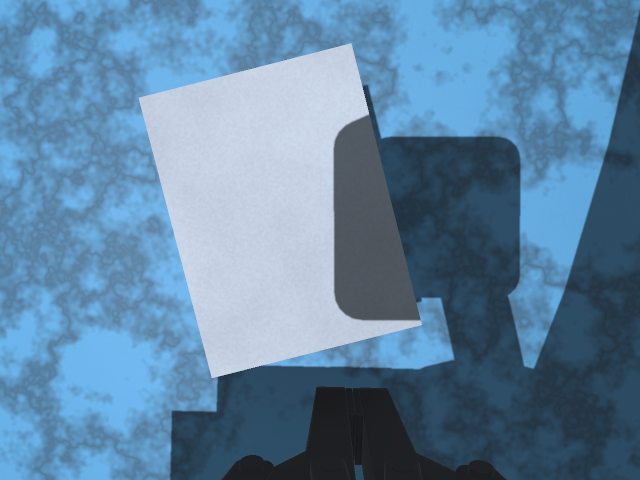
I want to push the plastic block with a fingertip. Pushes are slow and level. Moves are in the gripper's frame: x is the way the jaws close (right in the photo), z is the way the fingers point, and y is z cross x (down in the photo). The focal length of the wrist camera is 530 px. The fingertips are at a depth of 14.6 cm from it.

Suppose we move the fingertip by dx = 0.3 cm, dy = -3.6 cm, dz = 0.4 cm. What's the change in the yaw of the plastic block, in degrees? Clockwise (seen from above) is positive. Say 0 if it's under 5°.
-11

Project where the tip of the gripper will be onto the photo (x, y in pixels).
(364, 281)

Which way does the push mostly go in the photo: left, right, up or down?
up

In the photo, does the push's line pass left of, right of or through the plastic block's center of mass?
Right of it
